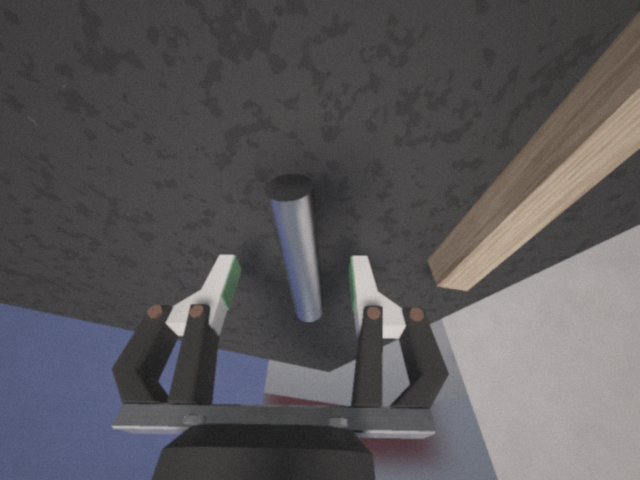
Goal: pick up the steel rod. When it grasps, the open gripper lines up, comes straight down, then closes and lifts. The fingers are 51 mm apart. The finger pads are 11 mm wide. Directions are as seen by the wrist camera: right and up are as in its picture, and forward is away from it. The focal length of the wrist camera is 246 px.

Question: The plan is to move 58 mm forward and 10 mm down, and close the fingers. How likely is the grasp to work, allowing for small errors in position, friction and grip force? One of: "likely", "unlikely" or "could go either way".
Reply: likely

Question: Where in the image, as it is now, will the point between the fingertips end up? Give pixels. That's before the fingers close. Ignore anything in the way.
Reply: (302, 269)
